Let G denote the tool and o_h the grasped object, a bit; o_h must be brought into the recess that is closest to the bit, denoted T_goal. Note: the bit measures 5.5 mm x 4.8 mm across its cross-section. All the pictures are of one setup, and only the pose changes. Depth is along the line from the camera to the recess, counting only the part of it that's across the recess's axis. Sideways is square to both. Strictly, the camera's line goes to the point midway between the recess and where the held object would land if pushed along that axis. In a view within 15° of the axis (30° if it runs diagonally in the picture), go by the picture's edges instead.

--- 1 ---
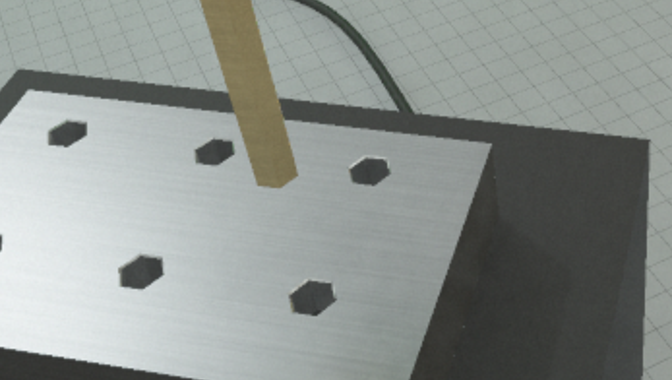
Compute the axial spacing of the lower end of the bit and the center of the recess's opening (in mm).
22.7 mm

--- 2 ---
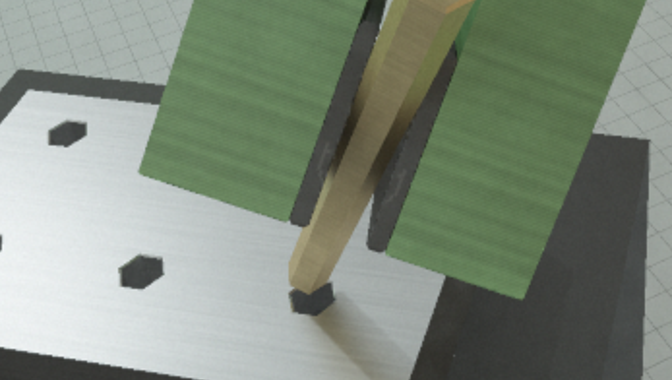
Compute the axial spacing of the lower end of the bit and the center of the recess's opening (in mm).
2.9 mm

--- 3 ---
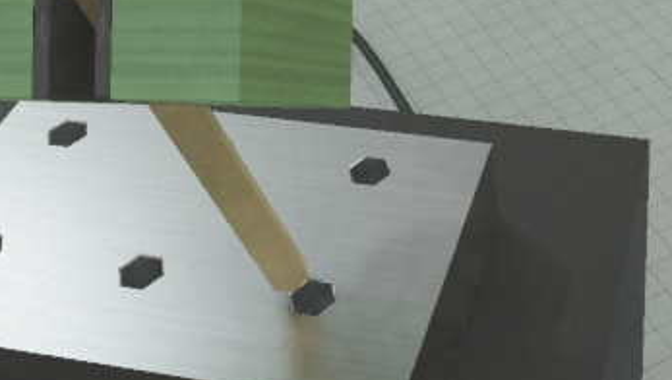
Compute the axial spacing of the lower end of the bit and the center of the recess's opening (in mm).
2.5 mm

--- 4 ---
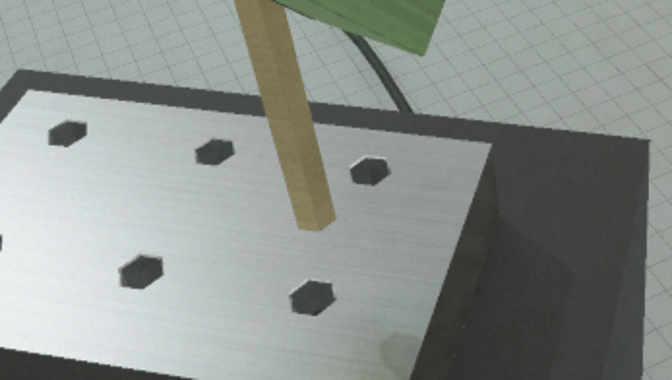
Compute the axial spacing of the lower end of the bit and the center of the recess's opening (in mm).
12.9 mm
